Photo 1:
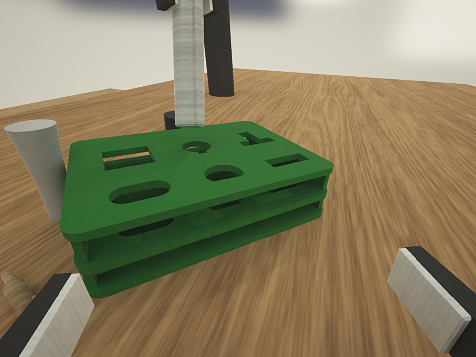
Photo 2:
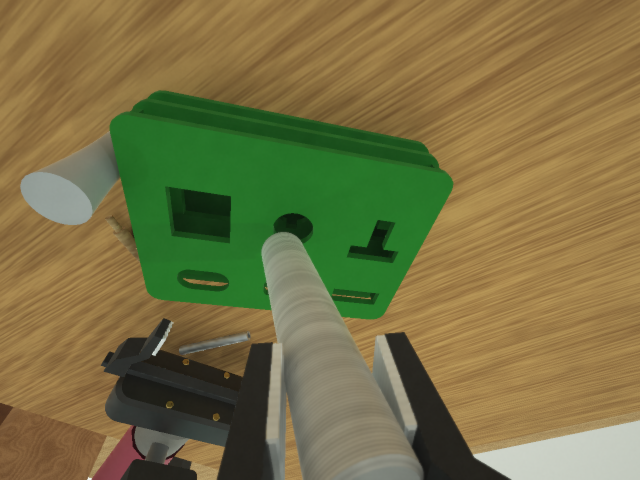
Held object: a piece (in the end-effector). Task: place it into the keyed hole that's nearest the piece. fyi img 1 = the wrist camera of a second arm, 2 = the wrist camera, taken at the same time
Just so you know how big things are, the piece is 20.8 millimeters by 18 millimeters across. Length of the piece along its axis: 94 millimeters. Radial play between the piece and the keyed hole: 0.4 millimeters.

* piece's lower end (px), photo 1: [190, 127]
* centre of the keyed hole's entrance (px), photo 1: [196, 146]
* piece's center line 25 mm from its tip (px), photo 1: [189, 84]
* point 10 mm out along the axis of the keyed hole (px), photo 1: [195, 131]
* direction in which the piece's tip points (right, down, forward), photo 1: [0.00, 0.99, 0.13]
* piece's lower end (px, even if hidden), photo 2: [282, 250]
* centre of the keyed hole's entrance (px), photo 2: [293, 230]
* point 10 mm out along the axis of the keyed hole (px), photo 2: [292, 243]
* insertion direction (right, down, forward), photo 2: [-0.04, -0.63, 0.77]
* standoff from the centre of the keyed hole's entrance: 13.6 mm
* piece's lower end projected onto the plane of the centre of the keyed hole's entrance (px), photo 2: [284, 231]
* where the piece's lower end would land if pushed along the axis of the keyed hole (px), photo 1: [191, 148]
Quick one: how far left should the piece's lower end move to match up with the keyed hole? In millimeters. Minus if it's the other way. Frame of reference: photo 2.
-4.2
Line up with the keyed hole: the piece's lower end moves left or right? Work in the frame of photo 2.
right
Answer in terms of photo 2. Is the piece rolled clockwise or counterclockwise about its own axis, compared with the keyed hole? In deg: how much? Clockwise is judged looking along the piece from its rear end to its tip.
12° counterclockwise
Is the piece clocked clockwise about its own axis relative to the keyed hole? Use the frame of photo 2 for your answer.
no
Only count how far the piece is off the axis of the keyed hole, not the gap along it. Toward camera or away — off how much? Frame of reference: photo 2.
1.3 mm away from the camera.
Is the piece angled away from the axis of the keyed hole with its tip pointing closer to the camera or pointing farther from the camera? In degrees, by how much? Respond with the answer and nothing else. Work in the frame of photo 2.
19° farther
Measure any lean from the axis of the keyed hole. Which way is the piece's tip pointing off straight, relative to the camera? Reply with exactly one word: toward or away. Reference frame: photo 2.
away
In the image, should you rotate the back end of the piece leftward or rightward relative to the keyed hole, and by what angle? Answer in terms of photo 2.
Leftward, 10°
